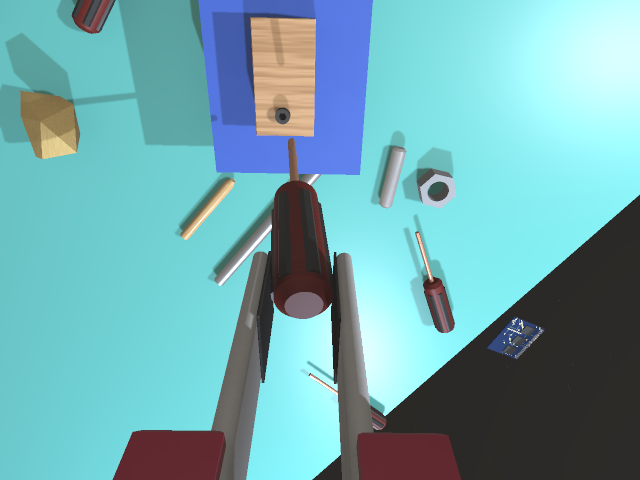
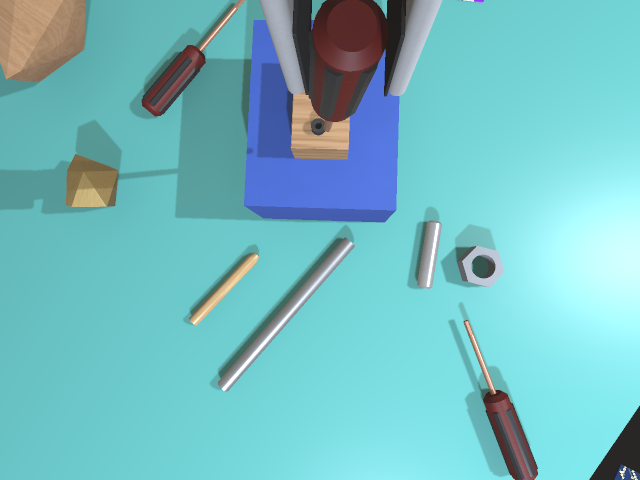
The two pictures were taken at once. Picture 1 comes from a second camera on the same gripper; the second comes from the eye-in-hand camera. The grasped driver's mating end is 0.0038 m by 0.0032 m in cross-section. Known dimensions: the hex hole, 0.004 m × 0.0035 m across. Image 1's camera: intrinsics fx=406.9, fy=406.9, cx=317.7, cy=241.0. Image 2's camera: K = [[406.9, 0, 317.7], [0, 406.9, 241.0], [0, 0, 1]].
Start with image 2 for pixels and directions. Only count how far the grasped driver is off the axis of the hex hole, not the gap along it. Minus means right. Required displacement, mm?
4 mm
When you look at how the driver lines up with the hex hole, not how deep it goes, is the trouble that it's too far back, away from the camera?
No
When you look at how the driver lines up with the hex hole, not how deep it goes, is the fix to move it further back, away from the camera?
Yes
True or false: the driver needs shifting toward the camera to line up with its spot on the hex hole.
False
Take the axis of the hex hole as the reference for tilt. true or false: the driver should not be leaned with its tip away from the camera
true
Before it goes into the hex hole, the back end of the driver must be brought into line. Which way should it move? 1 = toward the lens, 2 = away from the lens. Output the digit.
2
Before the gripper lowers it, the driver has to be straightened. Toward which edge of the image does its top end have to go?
Left
